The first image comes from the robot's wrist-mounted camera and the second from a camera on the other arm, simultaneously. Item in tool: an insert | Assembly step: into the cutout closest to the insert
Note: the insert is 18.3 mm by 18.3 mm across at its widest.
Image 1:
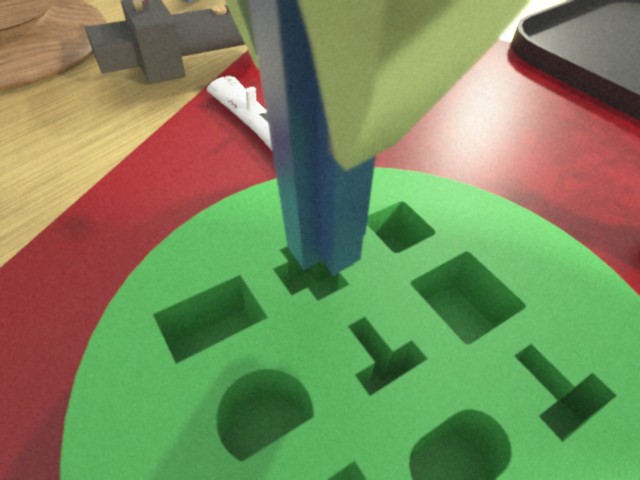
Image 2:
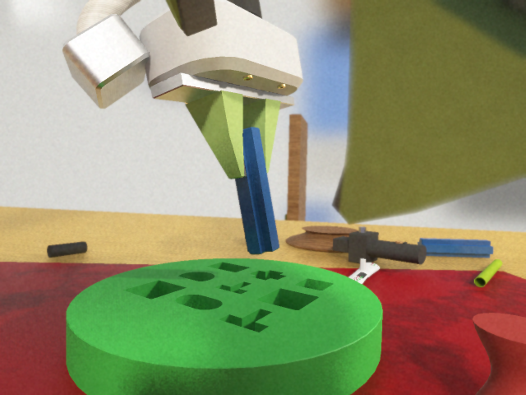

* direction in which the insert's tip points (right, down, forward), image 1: [0.02, 0.51, 0.86]
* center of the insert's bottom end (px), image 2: (263, 250)
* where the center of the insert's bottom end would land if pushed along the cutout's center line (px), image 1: (323, 279)
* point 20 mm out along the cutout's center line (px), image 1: (316, 218)

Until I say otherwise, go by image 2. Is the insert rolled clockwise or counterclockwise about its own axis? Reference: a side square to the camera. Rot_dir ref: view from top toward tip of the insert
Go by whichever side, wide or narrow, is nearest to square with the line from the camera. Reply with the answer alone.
clockwise

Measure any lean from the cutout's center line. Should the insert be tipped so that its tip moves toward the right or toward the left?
Its tip should move toward the left.

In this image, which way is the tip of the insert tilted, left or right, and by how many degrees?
Right, 11 degrees

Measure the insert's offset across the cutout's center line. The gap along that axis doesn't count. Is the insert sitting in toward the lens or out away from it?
in

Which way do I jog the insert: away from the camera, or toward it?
away
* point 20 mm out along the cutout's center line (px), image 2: (268, 242)

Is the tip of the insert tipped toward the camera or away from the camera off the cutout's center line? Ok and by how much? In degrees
1 deg away
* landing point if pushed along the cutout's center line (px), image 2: (263, 276)
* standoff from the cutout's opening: 16 mm

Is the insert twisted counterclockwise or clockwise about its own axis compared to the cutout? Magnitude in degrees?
0 deg
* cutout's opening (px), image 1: (313, 266)
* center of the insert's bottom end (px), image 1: (326, 242)
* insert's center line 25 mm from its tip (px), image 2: (256, 210)
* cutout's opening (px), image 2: (267, 274)
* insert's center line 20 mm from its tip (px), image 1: (326, 195)

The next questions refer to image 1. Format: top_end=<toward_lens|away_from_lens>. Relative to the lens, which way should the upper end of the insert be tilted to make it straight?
top_end=away_from_lens

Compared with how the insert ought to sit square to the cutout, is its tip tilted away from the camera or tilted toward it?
Away from the camera
